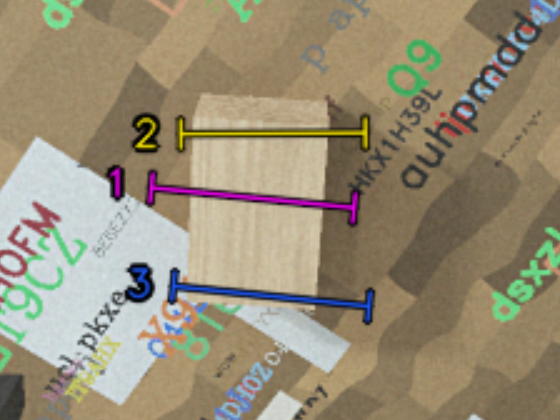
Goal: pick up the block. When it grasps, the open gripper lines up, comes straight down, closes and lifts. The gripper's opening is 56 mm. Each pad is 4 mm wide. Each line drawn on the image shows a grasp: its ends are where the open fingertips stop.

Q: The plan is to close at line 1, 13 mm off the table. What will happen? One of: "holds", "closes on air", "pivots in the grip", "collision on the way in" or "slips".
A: holds
